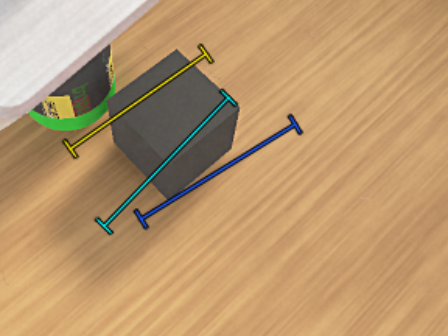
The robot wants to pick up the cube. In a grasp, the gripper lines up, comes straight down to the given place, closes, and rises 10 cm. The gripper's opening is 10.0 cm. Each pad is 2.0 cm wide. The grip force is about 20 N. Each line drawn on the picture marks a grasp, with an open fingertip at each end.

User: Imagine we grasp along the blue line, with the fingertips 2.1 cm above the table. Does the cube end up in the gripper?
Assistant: No
